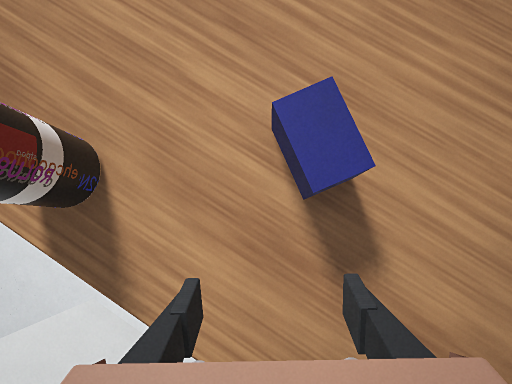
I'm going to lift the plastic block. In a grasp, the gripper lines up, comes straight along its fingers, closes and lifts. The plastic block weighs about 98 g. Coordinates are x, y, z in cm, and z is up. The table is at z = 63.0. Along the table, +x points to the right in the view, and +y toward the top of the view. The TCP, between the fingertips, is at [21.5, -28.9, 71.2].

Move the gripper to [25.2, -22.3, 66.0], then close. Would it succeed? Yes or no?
Yes

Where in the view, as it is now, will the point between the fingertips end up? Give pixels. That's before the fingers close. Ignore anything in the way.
[330, 168]

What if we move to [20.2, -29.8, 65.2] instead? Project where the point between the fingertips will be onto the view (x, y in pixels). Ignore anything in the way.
[249, 288]

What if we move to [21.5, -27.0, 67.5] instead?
[270, 246]

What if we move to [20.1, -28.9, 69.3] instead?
[243, 287]

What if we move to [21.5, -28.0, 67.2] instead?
[271, 263]
